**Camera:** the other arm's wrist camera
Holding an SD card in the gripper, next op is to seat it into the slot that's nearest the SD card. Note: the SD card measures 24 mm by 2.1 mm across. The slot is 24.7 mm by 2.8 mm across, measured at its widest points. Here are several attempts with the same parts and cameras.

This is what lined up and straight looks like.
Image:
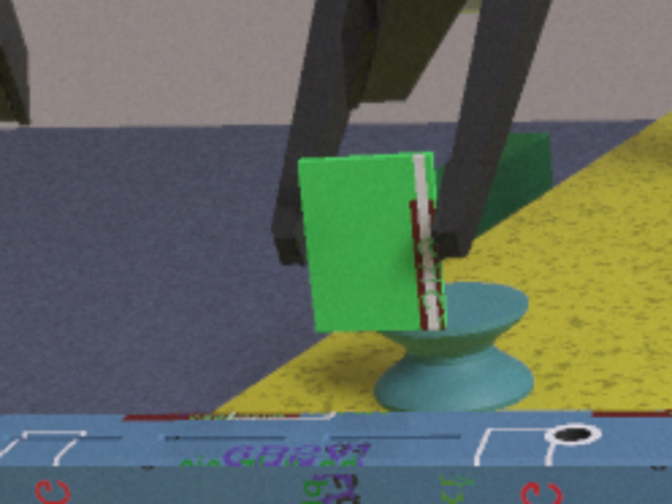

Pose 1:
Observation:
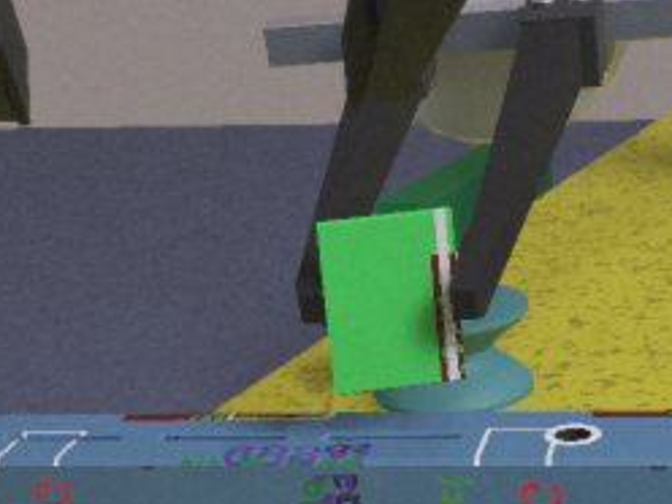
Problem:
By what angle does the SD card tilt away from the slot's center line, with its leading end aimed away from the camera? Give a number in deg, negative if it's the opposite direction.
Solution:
0
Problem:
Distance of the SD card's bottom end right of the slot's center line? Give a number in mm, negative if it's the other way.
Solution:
2.4

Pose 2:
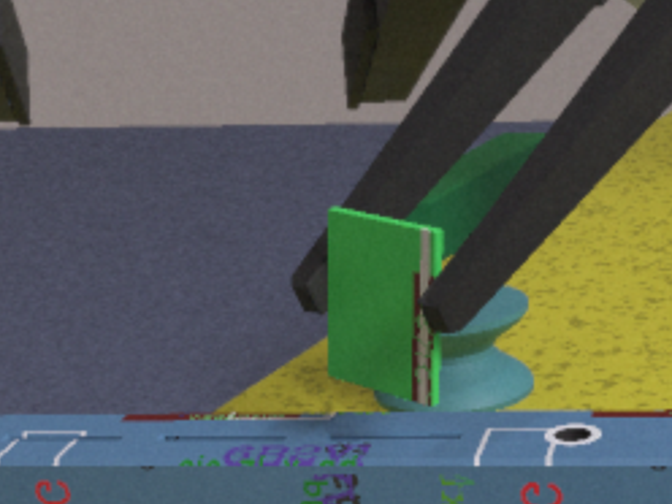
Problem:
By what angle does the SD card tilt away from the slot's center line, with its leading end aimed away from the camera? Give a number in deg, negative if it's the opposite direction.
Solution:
2
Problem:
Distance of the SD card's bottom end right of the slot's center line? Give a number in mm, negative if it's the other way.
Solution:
-0.9

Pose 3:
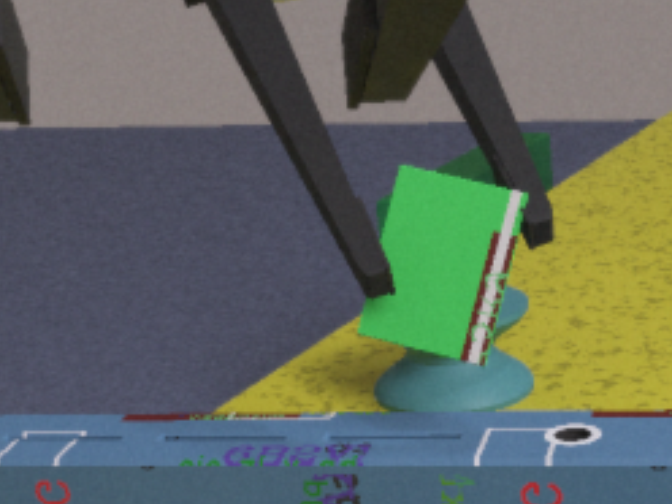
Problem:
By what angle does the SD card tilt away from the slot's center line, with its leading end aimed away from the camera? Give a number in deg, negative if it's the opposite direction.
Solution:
-18
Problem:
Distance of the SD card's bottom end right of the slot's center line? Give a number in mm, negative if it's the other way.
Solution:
6.7

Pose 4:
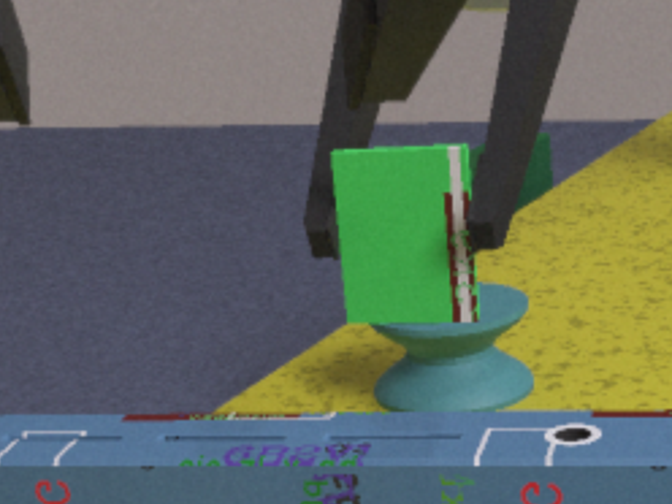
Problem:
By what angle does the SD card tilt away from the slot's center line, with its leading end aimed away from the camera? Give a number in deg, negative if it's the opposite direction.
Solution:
1
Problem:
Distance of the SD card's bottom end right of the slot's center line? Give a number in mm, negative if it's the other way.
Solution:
5.9

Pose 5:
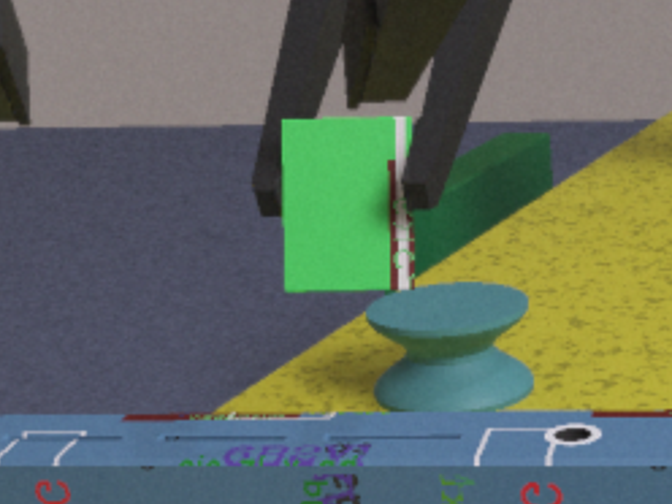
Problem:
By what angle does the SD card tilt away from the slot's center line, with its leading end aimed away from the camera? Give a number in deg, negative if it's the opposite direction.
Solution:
-18
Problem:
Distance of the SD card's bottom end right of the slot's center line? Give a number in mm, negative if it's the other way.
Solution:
-5.0

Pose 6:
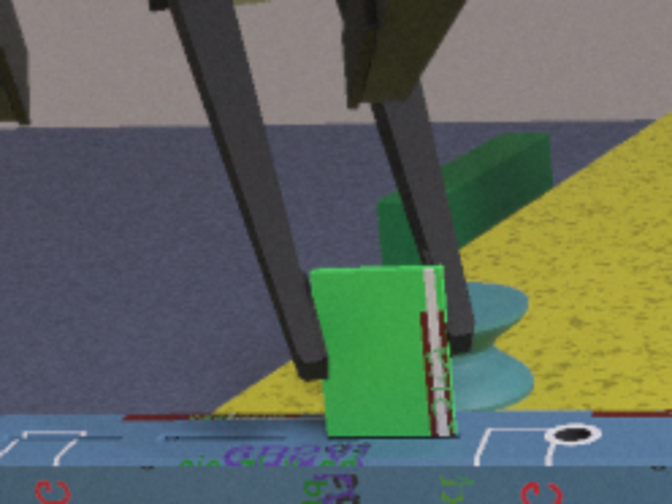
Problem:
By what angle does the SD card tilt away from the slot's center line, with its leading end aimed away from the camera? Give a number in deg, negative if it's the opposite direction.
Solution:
0

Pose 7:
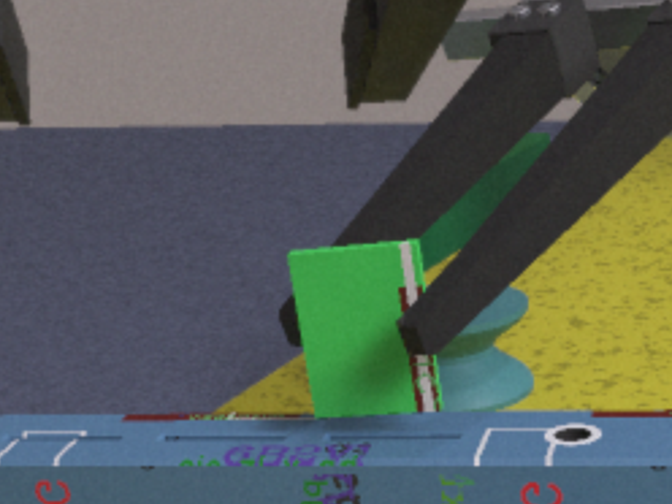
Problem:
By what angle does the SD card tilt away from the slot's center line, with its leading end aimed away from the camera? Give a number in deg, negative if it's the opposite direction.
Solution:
-1
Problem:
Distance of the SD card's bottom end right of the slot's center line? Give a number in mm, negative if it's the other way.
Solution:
-2.0
